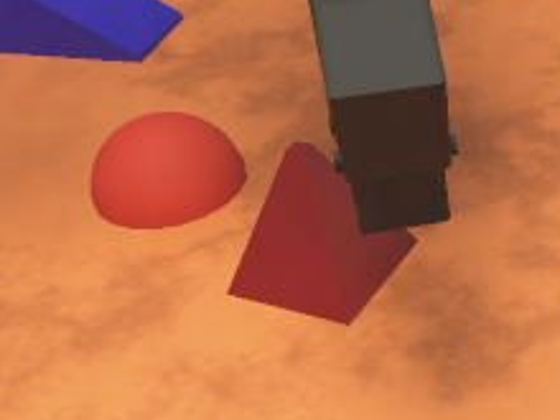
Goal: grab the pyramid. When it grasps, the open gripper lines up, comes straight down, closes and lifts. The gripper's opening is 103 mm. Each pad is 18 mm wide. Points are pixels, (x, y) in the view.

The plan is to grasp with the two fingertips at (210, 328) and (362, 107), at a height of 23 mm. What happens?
It's held firmly, and lifts cleanly.
